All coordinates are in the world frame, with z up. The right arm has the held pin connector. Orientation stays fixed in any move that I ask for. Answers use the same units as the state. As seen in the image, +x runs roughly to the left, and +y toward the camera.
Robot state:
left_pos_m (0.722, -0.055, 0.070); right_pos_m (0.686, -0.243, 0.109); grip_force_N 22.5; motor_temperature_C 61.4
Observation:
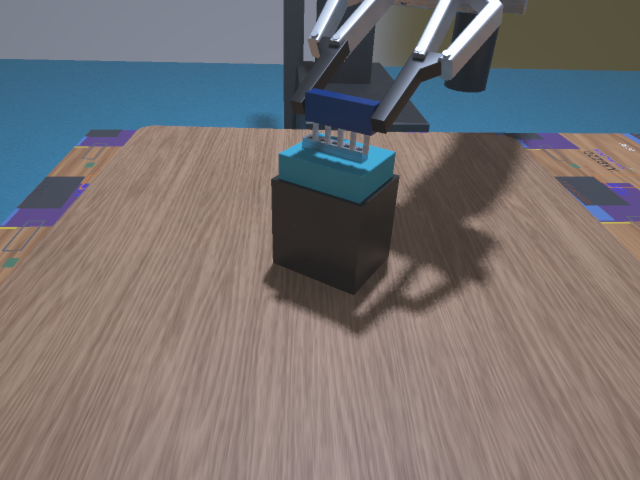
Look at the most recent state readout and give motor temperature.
61.4 C
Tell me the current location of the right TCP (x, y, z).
(0.686, -0.243, 0.109)
